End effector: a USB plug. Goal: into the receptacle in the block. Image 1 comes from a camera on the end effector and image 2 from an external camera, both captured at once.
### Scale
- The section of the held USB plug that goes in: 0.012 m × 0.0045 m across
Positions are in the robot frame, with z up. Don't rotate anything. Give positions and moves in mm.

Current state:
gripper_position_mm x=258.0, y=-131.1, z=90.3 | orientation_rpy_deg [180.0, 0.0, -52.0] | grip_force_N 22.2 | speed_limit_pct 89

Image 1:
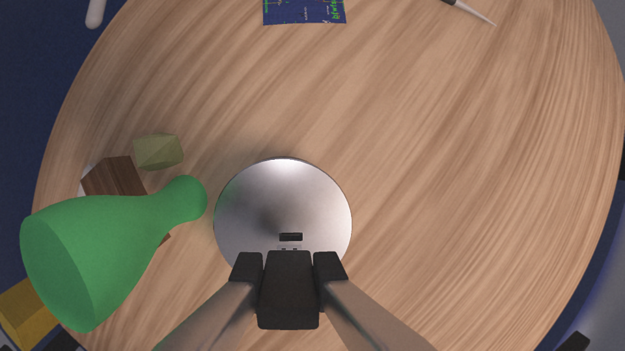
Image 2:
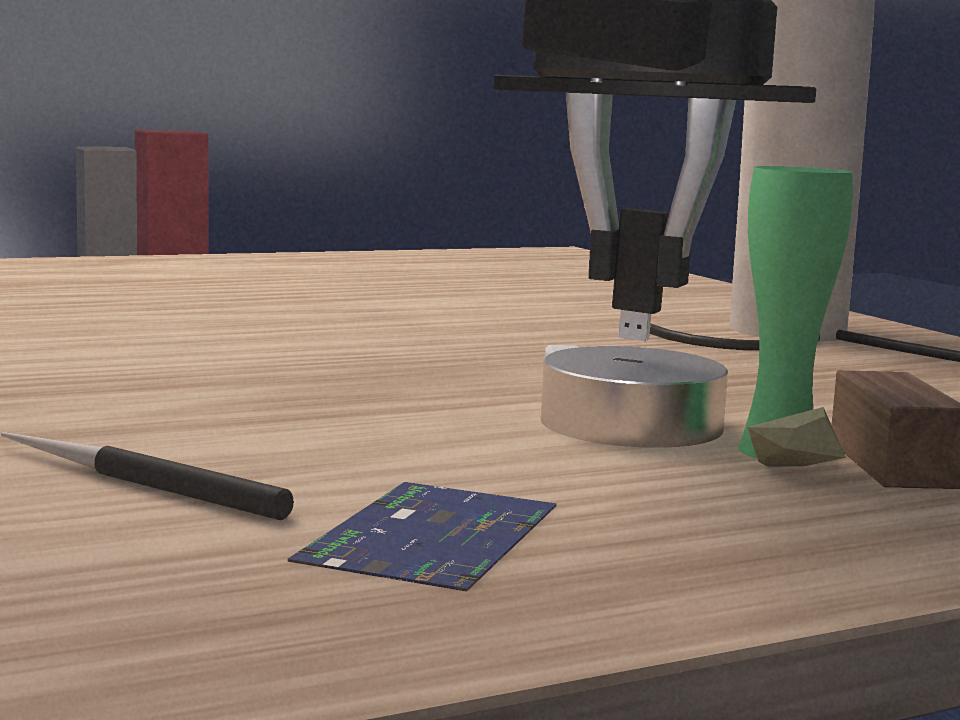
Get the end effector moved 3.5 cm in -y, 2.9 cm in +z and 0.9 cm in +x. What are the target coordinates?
x=267.0, y=-166.1, z=119.3
